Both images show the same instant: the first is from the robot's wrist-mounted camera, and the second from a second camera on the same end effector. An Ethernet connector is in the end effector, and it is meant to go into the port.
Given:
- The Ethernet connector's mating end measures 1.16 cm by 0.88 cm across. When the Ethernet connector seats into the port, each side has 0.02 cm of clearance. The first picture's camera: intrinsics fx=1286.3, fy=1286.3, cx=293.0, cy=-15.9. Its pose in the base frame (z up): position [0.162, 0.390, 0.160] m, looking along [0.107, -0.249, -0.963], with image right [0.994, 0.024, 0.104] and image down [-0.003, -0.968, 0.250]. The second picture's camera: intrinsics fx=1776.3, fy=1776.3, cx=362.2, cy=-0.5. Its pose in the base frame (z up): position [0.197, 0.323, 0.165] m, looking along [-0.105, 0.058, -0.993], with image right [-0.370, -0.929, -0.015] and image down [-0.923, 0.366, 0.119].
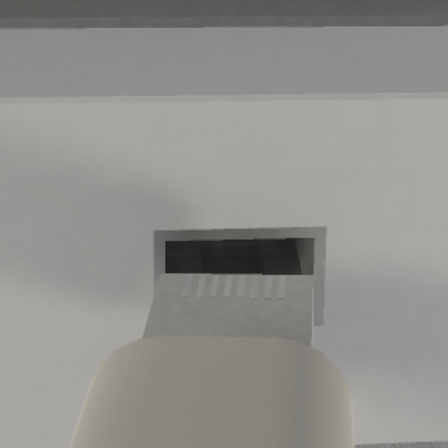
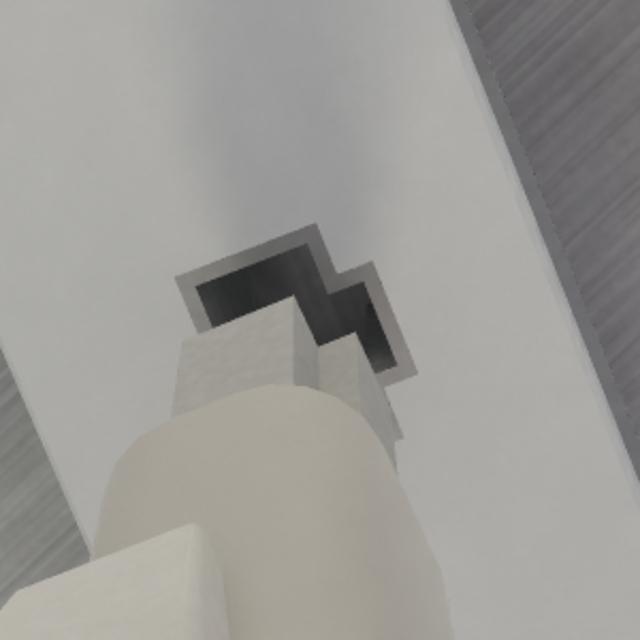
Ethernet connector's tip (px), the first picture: (237, 312)
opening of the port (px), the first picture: (240, 278)
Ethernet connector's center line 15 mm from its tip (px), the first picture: (221, 425)
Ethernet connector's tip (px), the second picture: (280, 405)
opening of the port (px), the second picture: (289, 357)
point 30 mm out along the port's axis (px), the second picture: (249, 587)
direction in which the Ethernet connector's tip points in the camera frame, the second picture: [-0.03, -0.24, 0.97]
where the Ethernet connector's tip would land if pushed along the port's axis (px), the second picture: (287, 369)
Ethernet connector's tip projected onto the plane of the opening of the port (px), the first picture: (232, 274)
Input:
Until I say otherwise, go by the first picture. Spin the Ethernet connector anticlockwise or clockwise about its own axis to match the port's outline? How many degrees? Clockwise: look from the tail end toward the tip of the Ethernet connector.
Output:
clockwise, 1°
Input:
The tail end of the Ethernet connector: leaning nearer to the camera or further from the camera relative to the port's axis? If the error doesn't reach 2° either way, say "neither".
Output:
neither
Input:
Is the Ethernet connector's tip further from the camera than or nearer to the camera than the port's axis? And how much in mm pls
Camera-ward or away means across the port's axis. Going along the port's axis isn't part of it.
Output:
0 mm
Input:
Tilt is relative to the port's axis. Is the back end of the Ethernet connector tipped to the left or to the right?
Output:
left
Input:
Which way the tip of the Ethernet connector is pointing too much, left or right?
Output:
It points too much to the right.
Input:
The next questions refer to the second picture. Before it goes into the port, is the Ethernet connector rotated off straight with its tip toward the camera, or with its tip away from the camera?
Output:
It's rotated with its tip toward the camera.
